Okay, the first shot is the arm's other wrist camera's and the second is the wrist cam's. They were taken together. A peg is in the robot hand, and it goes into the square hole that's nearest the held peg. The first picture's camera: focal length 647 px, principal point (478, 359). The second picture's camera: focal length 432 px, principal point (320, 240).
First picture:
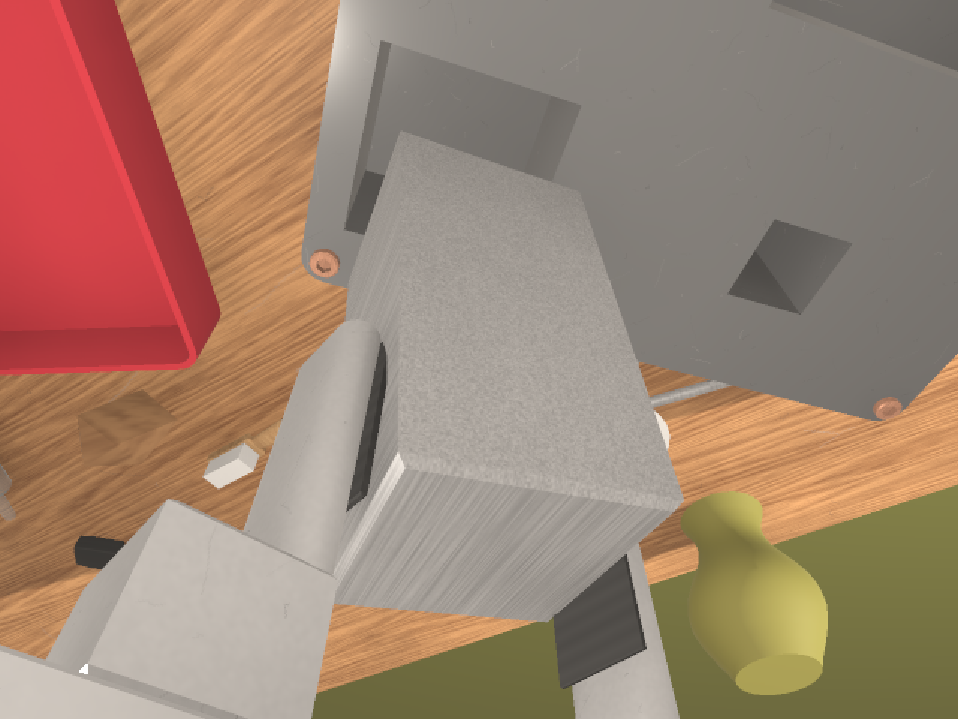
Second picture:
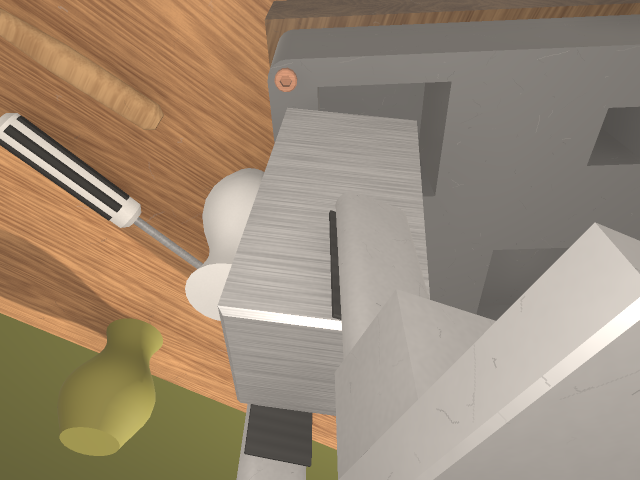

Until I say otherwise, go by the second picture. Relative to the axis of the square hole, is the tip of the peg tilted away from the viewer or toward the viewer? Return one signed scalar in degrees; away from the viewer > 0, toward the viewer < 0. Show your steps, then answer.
Tip at (346, 165)
50 mm back along its center line: (330, 287)
If it were straight, that would be at (356, 269)
The difference has a component of 15.5 px away from the viewer
At about 3.18 px/mm, that's 15.5 / 3.18 = 4.9 mm
Its tail end leans asin(4.9 / 50) = 6° that way, so its tip points toward the viewer
Answer: -6
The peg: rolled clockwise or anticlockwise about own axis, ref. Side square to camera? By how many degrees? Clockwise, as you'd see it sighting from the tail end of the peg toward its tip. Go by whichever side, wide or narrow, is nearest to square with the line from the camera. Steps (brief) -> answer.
Across its tip, its midline runs from (292, 159) to (401, 171)
Square to the camera, that would run from (292, 158) to (400, 172)
So it's rolled about 1° anticlockwise
Answer: Anticlockwise, 1°
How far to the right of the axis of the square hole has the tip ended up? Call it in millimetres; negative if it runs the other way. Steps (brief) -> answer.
Tip at (346, 165), square hole at (381, 146)
Gap along the axis ≈ 4.6 mm
Pushed straight in, it lands at (345, 158)
Its miss has a component of 37.1 px to the left
Scale that way ≈ 3.11 px/mm
Offset = 37.1 / 3.11 = 11.9 mm
Answer: -11.9
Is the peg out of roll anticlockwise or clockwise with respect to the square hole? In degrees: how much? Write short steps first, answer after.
Across its tip, its midline runs from (292, 159) to (401, 171)
Matched to the square hole, that would run from (292, 163) to (401, 167)
So it's rolled about 5° clockwise
Answer: Clockwise, 5°
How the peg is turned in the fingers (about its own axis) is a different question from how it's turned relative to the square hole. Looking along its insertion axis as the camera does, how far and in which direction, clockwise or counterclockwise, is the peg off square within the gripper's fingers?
It's 20° counterclockwise off square in the fingers.
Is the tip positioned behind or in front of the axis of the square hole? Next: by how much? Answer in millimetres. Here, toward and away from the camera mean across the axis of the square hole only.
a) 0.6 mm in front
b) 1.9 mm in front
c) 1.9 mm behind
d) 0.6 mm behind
c
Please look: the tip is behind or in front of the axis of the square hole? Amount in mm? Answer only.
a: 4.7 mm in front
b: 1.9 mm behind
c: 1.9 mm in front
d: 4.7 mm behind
b
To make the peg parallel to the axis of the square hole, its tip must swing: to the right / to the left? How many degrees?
Left, 8°
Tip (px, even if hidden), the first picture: (458, 235)
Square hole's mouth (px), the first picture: (455, 171)
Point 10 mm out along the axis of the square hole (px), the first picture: (454, 191)
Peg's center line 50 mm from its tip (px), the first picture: (476, 423)
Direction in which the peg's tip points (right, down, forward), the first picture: [-0.08, -0.72, 0.68]
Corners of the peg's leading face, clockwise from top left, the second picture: (291, 109), (411, 121), (392, 212), (292, 201)
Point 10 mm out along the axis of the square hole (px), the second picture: (384, 160)
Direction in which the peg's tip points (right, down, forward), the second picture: [0.12, -0.70, 0.70]
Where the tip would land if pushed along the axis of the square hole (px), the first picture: (459, 225)
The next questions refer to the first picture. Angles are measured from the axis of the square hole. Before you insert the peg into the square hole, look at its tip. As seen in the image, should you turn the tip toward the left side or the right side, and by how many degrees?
The right side, 5 degrees
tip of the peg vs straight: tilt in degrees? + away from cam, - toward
-9°
